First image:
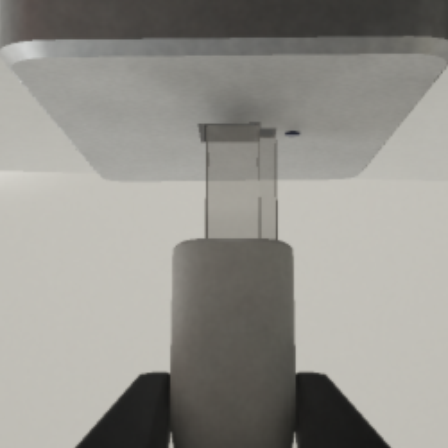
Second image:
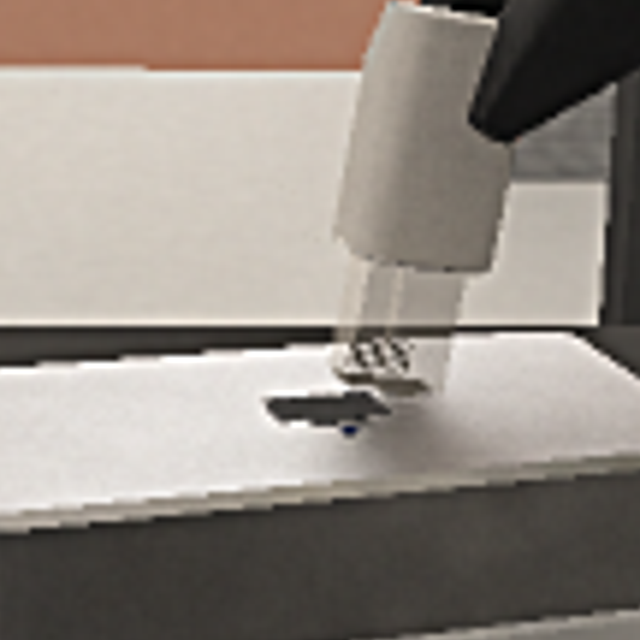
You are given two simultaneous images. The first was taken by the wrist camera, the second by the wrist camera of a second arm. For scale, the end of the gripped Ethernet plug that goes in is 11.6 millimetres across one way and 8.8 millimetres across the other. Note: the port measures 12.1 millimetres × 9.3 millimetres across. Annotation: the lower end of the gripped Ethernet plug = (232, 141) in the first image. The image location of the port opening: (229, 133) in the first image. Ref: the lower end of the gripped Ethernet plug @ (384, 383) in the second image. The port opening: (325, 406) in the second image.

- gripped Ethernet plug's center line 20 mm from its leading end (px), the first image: (232, 293)
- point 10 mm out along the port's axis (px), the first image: (230, 206)
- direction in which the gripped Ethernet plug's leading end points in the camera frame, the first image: [0.00, -0.94, 0.33]
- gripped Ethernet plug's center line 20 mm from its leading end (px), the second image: (419, 211)
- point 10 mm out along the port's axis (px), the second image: (327, 321)
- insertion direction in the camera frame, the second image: [-0.03, 0.95, 0.31]
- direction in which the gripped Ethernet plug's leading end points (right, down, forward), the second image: [-0.19, 0.95, 0.24]
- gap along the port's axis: 2.4 mm
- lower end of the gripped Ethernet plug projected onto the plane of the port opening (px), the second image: (384, 403)
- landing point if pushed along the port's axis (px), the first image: (232, 122)

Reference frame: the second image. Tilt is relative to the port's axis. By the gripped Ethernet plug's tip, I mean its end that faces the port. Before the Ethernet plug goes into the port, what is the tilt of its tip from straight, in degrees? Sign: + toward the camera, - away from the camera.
+4°

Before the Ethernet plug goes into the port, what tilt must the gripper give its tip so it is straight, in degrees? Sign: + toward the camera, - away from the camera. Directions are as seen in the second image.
-4°

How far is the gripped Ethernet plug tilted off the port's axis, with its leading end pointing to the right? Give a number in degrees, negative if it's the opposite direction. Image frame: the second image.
-9

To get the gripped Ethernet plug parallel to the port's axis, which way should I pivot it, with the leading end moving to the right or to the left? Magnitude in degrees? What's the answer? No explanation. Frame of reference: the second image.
9° right

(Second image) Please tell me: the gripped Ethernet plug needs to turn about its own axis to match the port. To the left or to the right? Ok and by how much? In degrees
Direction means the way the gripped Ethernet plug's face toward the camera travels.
0°

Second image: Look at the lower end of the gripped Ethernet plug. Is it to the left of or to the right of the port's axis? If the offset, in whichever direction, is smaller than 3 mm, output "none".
right

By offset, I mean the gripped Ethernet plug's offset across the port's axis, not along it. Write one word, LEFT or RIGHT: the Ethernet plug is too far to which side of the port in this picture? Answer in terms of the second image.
RIGHT

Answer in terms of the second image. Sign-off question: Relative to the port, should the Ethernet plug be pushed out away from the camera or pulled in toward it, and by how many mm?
In toward the camera, 1.8 mm

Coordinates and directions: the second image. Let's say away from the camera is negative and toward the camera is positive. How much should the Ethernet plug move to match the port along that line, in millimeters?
+1.8 mm

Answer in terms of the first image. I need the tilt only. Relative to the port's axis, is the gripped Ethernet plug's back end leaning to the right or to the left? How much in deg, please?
1° left
